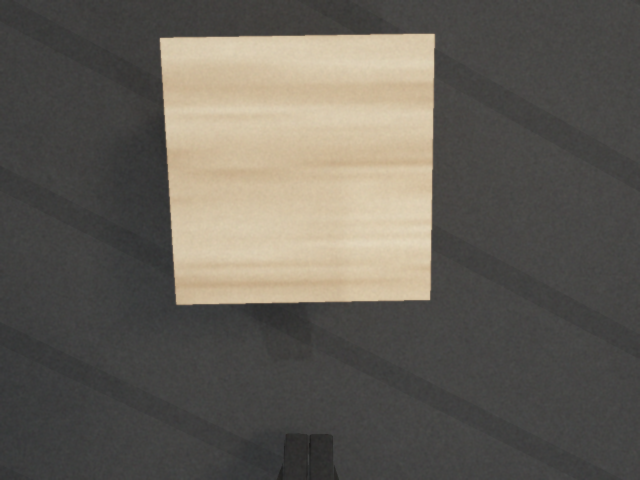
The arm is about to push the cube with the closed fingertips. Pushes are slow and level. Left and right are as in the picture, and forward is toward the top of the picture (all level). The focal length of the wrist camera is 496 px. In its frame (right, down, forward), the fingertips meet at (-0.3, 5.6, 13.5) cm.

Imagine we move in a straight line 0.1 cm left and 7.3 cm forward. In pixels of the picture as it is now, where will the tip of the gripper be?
(302, 174)

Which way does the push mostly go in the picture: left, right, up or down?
up

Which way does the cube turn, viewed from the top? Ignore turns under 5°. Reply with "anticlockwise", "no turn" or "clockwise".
no turn

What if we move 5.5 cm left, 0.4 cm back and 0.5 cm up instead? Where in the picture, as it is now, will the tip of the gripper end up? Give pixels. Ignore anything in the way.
(99, 470)

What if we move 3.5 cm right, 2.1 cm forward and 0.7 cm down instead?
(433, 358)
